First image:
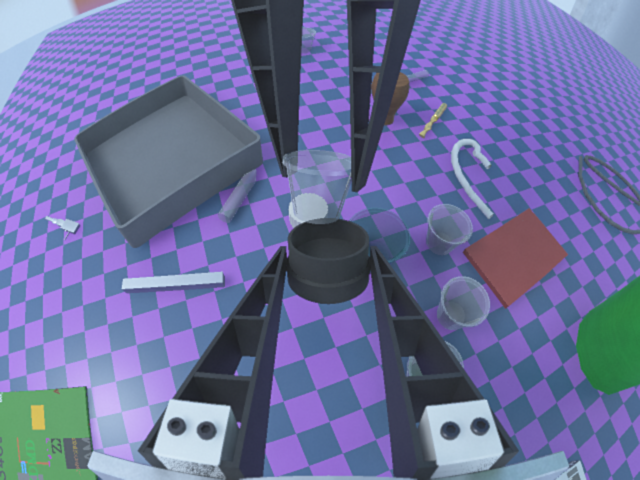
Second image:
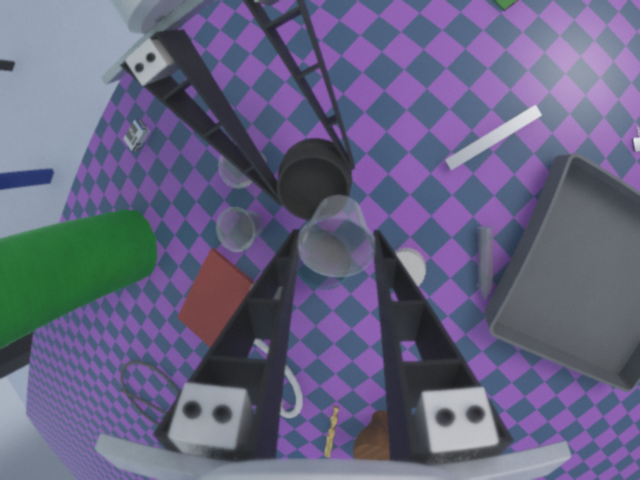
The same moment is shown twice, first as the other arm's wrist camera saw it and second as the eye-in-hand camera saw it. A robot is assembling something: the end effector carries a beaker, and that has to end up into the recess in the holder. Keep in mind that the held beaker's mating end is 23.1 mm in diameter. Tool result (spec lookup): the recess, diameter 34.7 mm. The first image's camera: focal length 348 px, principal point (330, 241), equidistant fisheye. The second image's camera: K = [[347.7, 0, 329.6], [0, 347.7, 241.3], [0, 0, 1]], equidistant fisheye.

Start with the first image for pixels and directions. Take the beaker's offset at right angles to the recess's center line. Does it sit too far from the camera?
Yes.
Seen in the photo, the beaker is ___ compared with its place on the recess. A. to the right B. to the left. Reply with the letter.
B
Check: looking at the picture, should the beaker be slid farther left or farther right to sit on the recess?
Farther right
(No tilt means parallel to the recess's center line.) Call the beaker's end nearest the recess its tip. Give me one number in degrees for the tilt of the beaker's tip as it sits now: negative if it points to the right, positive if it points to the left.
+5°
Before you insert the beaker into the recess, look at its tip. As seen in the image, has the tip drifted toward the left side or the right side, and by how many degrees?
The left side, 5 degrees
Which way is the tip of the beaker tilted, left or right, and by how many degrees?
Left, 5 degrees
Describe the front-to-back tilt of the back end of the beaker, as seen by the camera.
Leaning away from the camera
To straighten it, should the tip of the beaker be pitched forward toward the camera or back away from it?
The tip should be pitched back away from the camera.
